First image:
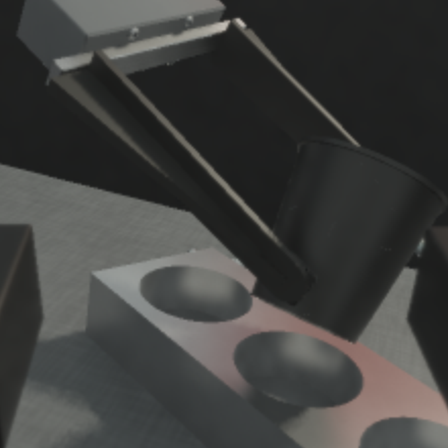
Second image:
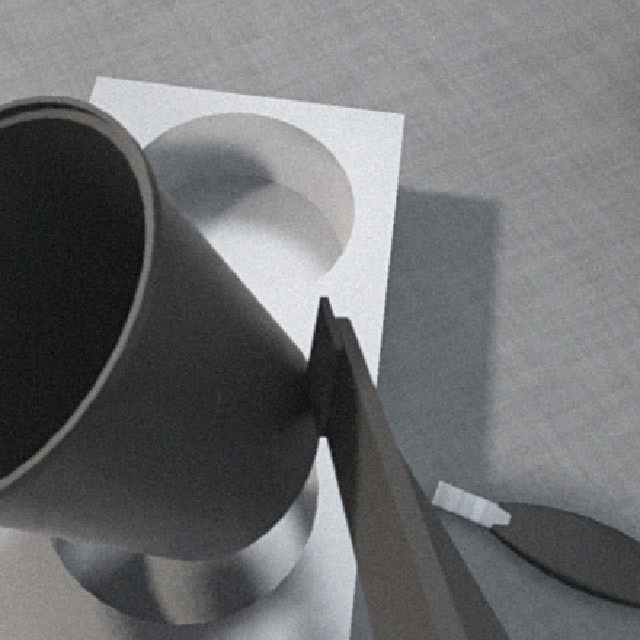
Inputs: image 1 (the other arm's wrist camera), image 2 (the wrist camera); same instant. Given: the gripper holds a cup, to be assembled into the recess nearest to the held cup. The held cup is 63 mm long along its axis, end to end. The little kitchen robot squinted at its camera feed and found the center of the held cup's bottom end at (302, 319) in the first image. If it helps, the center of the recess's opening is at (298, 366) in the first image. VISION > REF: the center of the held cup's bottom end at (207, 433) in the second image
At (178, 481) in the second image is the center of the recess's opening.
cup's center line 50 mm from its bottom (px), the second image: (26, 326)

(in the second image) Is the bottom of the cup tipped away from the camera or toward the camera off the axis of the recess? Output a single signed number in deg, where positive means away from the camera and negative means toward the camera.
+1
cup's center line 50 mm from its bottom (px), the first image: (357, 203)
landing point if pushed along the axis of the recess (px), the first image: (289, 370)
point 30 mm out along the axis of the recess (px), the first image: (314, 303)
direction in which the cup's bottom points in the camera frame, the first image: [-0.43, 0.90, -0.01]
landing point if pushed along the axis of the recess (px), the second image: (208, 484)
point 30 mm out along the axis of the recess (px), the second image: (173, 417)

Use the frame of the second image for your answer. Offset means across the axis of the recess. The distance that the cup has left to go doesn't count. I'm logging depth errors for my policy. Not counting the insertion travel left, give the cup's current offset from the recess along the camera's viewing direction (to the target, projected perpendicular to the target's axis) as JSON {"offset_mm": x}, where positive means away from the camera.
{"offset_mm": -0.9}

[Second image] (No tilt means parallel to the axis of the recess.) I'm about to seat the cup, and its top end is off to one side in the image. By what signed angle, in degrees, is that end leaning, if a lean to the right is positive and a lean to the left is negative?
-31°

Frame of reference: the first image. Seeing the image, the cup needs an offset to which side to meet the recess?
The right

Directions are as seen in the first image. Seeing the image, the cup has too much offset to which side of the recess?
The left

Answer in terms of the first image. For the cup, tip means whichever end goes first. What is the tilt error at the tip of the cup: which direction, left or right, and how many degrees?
Left, 11°

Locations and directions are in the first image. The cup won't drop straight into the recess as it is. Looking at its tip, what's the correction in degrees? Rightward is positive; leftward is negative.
+11°
